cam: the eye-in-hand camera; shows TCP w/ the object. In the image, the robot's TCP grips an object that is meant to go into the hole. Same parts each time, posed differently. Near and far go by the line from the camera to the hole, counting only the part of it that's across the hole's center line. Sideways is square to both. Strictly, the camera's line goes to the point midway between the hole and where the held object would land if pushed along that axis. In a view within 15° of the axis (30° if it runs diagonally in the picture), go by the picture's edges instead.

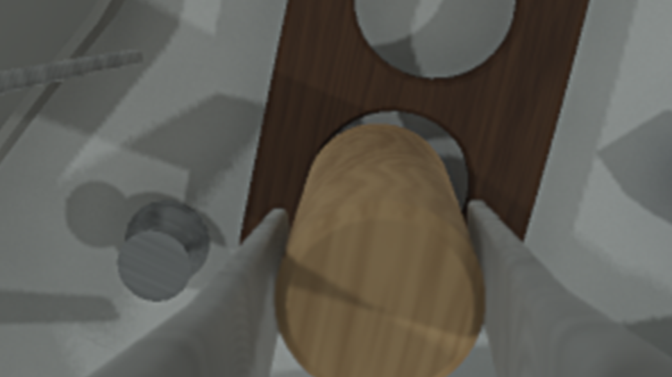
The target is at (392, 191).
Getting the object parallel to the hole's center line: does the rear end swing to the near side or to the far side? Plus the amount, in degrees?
Far side, 2°

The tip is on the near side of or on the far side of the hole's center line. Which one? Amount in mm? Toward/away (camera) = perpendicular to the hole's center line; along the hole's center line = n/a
Near side, 1 mm
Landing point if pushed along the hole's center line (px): (377, 190)

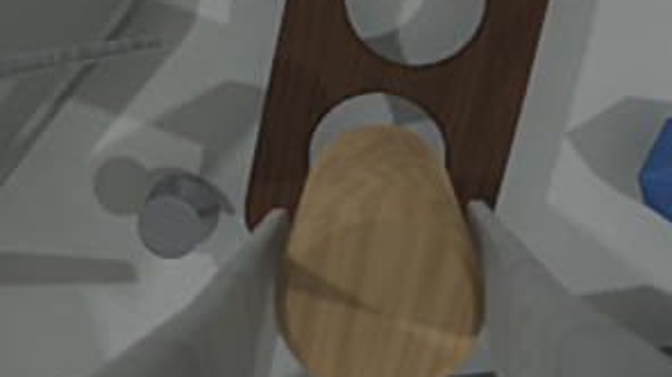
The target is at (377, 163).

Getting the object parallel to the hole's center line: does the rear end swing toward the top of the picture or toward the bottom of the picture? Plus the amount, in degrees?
0°

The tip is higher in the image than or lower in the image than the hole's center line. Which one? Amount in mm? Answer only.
0 mm
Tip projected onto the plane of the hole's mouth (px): (377, 163)

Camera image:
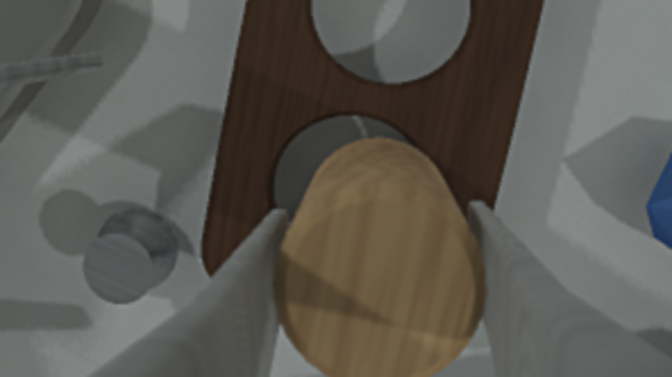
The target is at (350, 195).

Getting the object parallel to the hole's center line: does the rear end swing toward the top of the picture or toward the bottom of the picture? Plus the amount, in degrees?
Down, 3°

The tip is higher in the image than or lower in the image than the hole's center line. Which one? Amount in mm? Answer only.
Lower, 2 mm
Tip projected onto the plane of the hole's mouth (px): (377, 204)

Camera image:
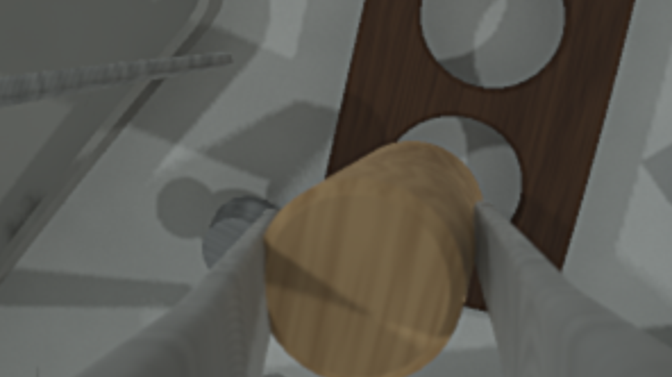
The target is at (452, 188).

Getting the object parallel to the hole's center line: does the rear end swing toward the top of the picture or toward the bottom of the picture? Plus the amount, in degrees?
Down, 4°

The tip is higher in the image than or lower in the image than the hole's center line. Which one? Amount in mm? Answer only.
0 mm
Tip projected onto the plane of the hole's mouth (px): (414, 189)

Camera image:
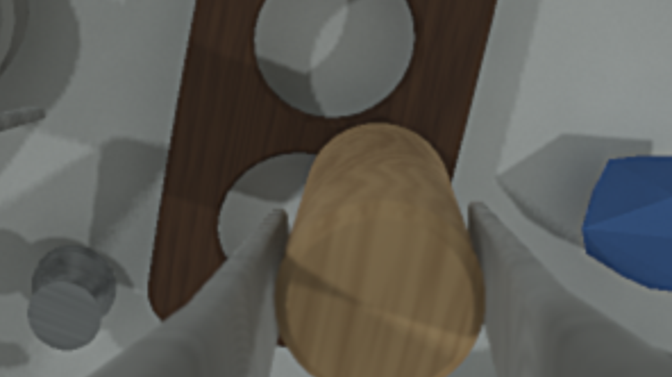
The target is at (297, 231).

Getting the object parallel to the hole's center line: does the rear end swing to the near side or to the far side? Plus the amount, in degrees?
Far side, 7°

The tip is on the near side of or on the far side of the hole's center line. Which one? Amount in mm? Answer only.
Near side, 2 mm
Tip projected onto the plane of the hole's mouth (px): (375, 188)

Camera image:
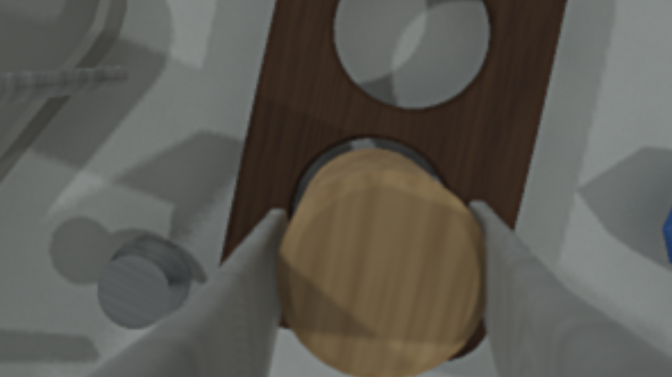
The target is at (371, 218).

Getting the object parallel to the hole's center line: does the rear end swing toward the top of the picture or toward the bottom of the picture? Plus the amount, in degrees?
0°

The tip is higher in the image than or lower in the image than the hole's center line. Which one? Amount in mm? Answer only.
0 mm
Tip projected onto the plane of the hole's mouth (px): (370, 217)

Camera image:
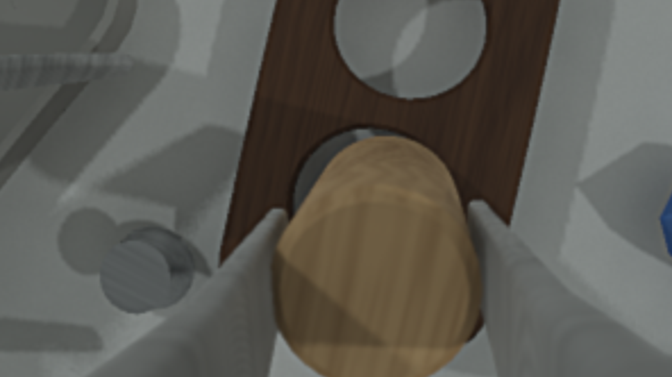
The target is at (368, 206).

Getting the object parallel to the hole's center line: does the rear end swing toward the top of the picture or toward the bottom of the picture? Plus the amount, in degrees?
Up, 7°

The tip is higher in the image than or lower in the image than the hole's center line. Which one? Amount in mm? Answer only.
0 mm
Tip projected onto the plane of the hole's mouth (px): (386, 204)

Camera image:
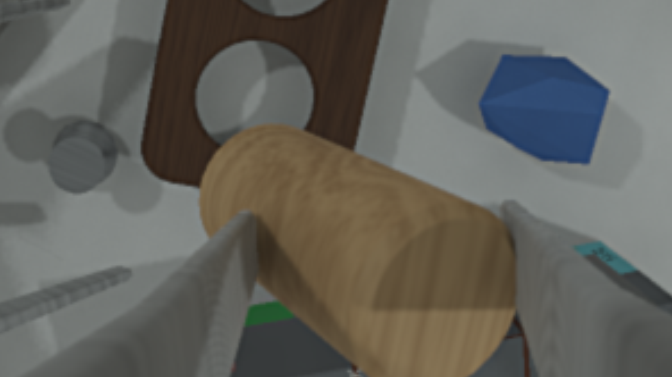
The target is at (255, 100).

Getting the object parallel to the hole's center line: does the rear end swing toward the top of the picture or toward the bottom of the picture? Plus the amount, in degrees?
Up, 1°

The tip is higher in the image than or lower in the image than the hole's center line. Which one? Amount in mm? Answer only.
Lower, 9 mm
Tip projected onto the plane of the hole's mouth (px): (251, 130)
